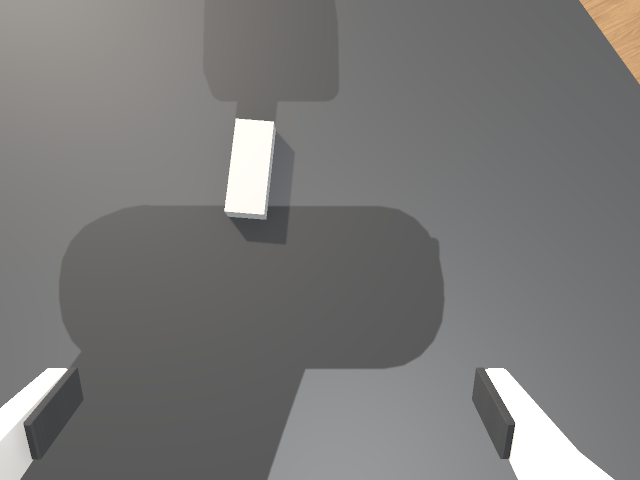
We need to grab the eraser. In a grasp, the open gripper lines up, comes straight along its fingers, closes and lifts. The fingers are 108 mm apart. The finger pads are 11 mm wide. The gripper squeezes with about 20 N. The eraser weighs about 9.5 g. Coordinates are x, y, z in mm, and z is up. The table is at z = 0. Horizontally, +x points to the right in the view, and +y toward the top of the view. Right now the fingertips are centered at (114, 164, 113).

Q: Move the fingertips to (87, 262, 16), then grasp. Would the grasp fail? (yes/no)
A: yes

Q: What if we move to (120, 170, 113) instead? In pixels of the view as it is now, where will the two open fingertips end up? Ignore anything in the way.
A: (105, 361) and (493, 361)

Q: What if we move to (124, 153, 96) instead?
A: (137, 415) and (489, 414)
